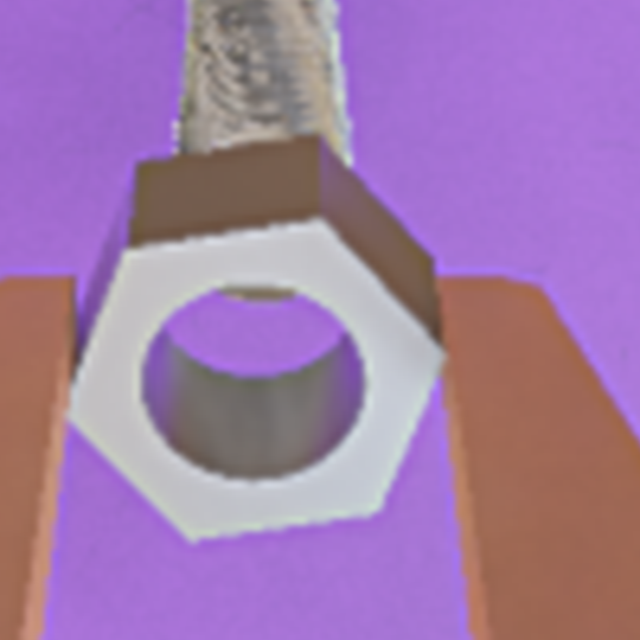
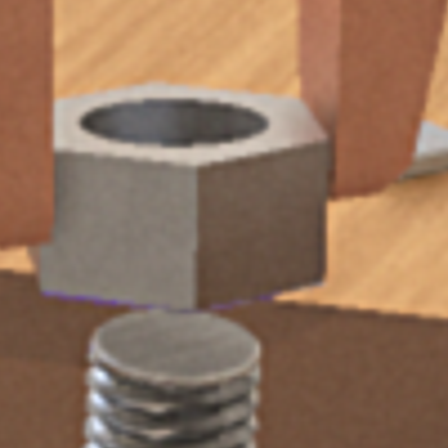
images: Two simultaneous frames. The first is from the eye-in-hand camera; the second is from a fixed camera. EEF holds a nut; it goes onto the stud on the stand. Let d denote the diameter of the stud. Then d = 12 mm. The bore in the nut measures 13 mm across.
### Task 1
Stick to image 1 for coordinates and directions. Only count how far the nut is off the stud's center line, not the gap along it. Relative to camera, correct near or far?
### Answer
Near

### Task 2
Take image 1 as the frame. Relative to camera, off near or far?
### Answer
Far

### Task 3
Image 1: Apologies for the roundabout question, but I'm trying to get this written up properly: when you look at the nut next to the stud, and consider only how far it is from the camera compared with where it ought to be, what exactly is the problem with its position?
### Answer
It's too far from the camera

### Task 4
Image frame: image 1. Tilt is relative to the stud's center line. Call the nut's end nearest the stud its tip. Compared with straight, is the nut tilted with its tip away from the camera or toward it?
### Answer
It's tilted with its tip toward the camera.

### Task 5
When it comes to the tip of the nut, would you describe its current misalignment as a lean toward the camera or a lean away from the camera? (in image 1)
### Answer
Toward

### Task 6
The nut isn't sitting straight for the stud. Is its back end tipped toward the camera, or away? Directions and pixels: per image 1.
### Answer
Away
